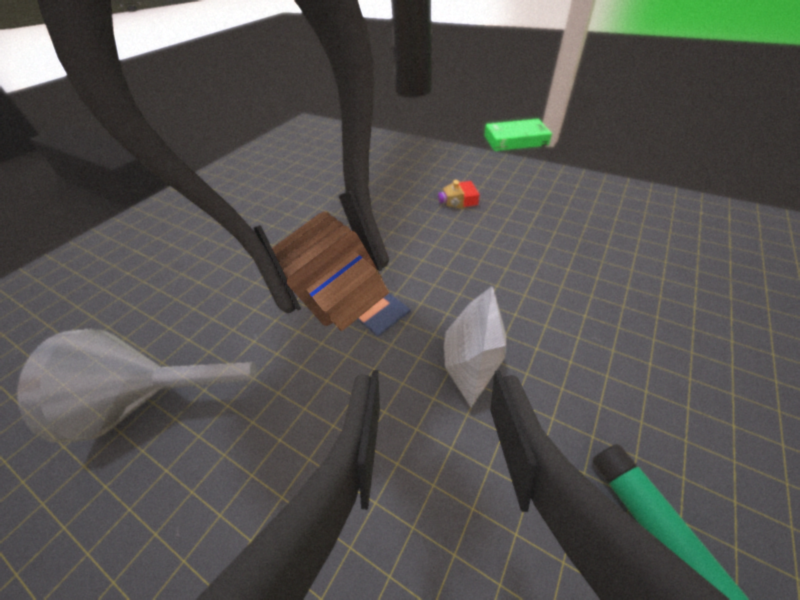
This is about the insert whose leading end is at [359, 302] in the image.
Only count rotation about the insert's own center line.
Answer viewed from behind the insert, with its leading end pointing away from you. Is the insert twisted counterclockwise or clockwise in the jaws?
clockwise
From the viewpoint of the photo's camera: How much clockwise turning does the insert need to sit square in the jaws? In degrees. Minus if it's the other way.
+15
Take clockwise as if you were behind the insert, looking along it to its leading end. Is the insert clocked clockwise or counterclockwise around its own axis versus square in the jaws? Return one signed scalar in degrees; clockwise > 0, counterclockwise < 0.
+15
